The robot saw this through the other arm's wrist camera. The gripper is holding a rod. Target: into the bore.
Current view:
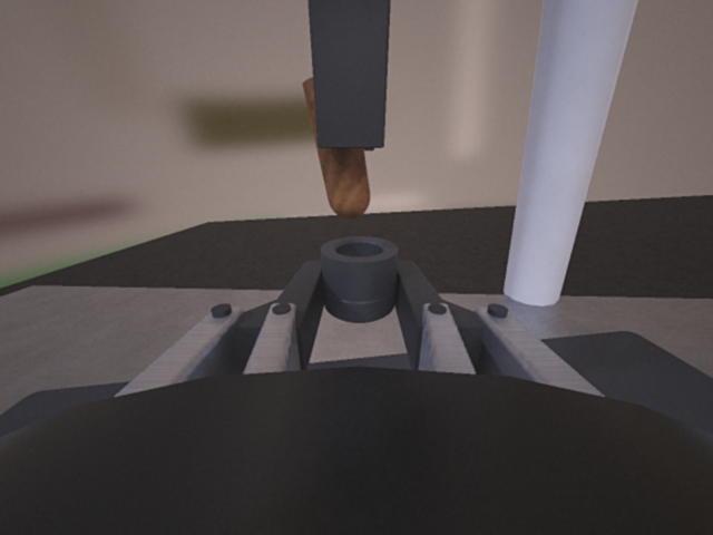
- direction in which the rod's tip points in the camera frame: [0.17, 0.89, 0.43]
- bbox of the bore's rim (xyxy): [336, 240, 382, 256]
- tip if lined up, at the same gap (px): (359, 215)
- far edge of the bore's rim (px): (359, 240)
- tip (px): (353, 217)
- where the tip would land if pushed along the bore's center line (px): (353, 250)
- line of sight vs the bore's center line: 71 degrees
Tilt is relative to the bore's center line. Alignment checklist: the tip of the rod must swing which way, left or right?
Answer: left
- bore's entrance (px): (359, 247)
